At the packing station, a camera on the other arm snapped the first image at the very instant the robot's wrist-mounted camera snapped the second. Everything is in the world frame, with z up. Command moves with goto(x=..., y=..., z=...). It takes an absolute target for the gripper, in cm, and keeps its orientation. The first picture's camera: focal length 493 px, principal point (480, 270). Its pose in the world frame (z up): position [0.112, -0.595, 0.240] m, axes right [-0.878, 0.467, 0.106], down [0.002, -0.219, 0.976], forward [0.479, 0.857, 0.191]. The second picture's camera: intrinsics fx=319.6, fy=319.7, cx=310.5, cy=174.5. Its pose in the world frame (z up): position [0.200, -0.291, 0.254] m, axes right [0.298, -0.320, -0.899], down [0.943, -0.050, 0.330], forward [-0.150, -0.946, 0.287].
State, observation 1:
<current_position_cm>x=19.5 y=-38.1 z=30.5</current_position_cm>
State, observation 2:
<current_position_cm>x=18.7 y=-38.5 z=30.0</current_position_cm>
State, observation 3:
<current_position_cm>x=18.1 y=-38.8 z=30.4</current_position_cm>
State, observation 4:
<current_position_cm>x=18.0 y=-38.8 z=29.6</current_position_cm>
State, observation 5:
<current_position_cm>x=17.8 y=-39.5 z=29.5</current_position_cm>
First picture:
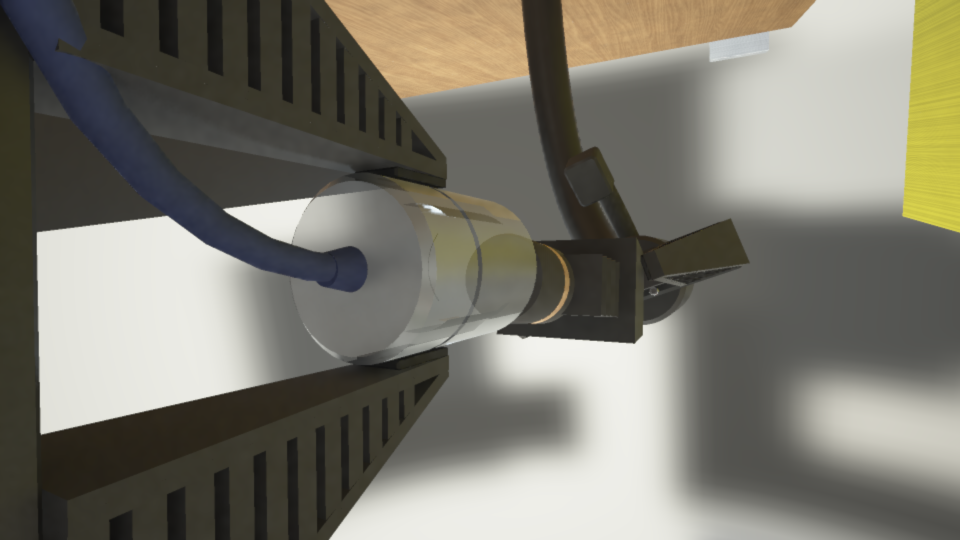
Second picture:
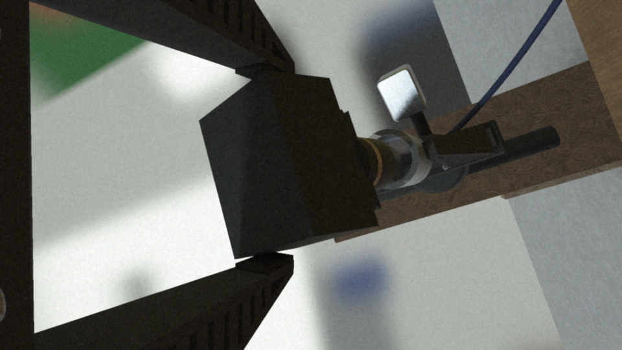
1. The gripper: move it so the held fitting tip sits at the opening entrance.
goto(x=17.5, y=-41.6, z=28.7)
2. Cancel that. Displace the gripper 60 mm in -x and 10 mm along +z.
goto(x=11.8, y=-39.5, z=30.5)
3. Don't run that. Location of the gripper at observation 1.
x=19.5 y=-38.1 z=30.5
